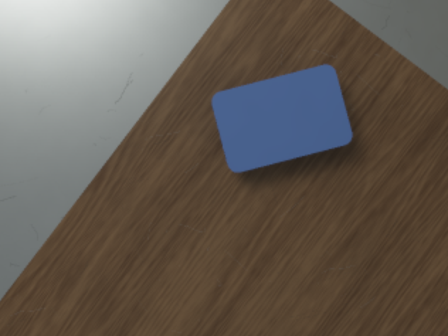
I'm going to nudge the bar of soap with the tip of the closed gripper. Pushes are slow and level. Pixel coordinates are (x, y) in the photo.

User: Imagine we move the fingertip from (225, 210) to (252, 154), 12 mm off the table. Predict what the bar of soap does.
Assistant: It slides, and turns clockwise by about 15° (seen from above).
